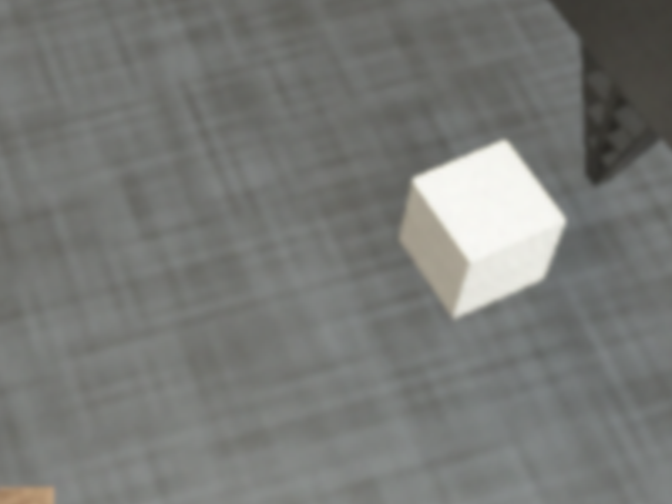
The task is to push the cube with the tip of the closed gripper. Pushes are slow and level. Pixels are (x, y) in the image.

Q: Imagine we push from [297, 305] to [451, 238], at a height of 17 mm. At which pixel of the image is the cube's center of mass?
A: [479, 230]

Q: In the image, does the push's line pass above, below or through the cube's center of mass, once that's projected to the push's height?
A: Through it

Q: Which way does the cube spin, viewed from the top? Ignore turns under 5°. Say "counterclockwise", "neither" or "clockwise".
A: neither
